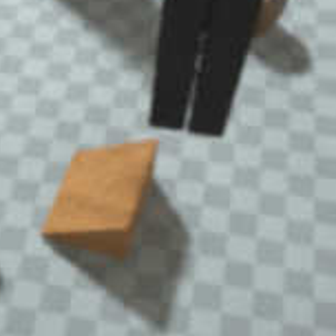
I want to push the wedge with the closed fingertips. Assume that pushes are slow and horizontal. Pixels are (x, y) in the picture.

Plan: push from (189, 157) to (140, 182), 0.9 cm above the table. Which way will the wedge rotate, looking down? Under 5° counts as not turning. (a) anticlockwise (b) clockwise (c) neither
a
